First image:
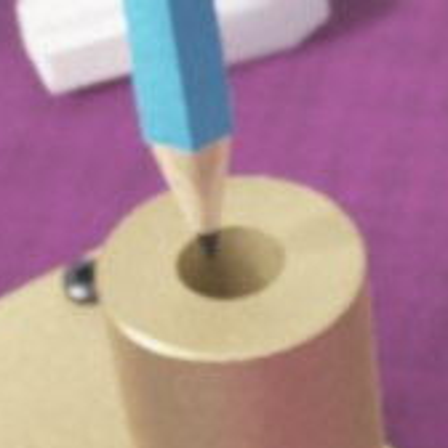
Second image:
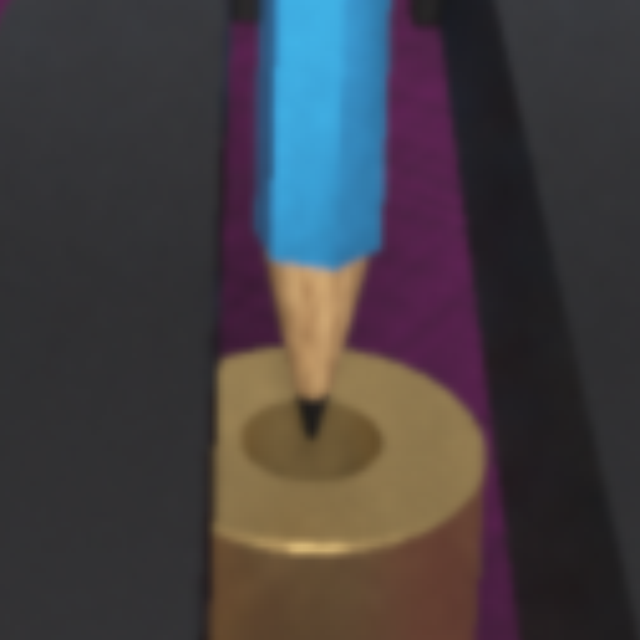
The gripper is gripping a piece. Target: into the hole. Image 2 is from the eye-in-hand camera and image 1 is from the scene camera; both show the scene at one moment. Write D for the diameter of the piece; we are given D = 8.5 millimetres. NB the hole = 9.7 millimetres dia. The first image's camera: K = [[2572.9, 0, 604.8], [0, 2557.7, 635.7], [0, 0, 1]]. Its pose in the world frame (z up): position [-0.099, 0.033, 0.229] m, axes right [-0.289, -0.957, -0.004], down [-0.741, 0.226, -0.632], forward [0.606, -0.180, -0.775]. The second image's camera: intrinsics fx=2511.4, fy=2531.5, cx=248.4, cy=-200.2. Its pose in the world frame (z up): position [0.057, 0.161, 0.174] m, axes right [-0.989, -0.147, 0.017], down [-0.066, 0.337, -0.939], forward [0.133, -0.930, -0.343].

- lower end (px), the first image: [211, 255]
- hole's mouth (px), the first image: [230, 262]
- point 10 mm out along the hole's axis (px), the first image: [216, 175]
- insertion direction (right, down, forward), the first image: [0.00, 0.63, 0.77]
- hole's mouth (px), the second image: [311, 439]
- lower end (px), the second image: [311, 435]
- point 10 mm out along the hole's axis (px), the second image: [315, 310]
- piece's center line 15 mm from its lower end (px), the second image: [317, 238]
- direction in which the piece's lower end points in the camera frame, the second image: [-0.02, 0.94, 0.34]
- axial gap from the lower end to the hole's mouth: 1.4 mm
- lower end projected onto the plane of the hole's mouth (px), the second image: [310, 453]
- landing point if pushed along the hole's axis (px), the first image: [212, 267]

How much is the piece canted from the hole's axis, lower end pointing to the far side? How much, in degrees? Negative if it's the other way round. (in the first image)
0

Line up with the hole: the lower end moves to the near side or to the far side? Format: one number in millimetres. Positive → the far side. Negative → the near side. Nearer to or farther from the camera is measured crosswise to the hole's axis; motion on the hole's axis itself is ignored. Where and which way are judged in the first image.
0.3
